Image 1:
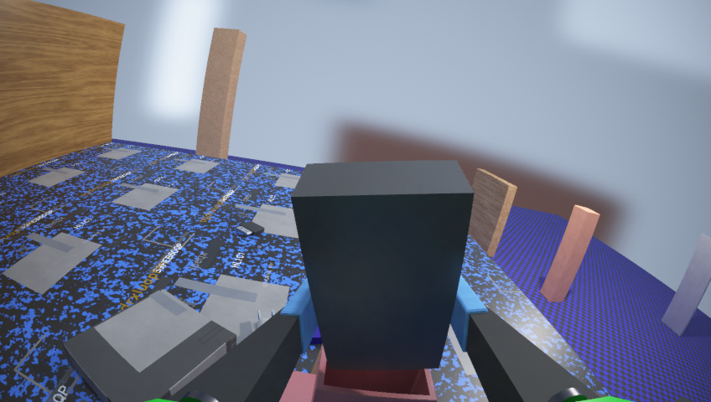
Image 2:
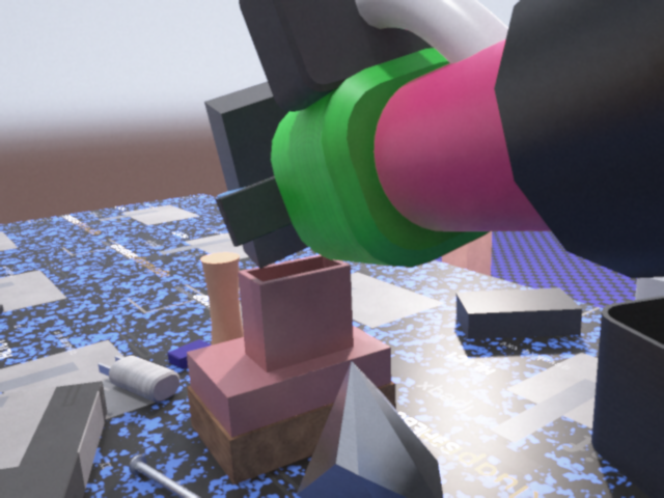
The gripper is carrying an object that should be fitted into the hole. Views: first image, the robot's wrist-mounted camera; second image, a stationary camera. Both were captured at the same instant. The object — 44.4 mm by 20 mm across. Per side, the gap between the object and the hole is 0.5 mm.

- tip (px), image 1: (384, 350)
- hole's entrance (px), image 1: (377, 373)
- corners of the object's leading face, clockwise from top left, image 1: (334, 331), (433, 330), (438, 368), (329, 369)
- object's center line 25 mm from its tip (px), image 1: (384, 313)
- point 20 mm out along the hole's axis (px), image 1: (388, 342)
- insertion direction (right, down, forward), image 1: [-0.20, 0.94, 0.29]
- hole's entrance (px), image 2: (294, 267)
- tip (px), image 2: (290, 243)
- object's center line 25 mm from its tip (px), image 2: (281, 201)
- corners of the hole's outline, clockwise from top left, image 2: (245, 271), (322, 255), (342, 264), (262, 282)
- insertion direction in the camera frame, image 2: [0.04, 0.96, 0.27]
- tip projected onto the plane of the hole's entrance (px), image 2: (292, 266)
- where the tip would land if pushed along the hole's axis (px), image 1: (377, 369)
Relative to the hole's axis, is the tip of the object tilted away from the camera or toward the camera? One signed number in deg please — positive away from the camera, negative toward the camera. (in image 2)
18
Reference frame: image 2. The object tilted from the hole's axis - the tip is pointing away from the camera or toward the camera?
away
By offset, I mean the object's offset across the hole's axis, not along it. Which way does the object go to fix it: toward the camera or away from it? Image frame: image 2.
Toward the camera, 2.4 mm.
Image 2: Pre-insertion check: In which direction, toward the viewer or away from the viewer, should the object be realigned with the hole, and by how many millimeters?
Toward the viewer, 2.4 mm
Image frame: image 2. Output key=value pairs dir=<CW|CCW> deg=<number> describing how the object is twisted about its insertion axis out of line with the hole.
dir=CW deg=2
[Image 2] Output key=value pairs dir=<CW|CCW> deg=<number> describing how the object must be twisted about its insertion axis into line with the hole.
dir=CCW deg=2
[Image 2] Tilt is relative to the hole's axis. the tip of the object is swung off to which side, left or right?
right
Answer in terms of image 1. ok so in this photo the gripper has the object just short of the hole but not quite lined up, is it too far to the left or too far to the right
too far to the left
